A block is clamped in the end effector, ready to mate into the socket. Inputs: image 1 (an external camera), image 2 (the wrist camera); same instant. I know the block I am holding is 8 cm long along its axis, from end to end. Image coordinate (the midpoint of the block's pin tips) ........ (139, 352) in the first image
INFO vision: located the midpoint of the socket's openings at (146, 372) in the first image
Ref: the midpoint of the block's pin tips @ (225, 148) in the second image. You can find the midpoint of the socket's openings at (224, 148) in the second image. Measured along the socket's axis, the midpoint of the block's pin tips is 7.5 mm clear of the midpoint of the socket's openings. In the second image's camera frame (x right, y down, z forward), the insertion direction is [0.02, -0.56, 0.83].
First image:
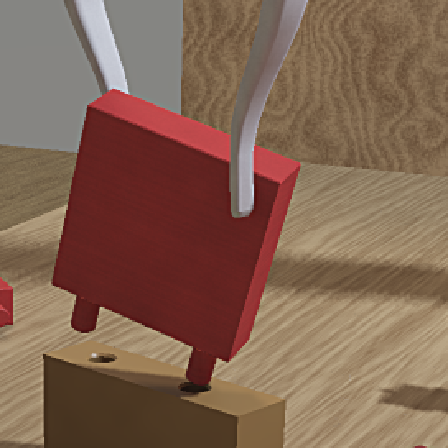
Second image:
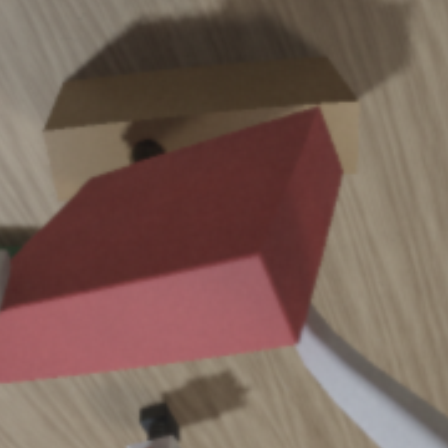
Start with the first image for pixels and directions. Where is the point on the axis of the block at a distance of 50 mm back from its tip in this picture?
(172, 220)
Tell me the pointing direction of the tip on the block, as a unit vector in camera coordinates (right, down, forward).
[-0.17, 0.77, 0.62]
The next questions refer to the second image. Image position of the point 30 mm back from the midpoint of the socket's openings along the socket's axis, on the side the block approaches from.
(233, 201)
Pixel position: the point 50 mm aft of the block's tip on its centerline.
(163, 243)
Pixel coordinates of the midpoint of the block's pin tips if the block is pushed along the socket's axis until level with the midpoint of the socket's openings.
(223, 137)
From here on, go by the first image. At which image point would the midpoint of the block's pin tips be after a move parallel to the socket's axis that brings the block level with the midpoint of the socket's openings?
(139, 374)
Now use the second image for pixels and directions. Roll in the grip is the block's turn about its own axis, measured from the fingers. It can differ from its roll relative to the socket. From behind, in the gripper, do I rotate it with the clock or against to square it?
with
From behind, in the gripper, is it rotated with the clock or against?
against
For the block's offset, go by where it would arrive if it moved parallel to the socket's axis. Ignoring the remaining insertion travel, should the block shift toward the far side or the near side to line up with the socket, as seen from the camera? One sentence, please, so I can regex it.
It should shift toward the far side.
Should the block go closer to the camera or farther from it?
Farther
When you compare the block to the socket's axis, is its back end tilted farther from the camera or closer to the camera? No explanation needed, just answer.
closer
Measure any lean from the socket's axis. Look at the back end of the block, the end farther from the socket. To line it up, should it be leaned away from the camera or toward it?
Away
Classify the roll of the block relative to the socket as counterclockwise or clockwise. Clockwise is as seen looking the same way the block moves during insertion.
counterclockwise
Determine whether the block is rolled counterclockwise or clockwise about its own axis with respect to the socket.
counterclockwise
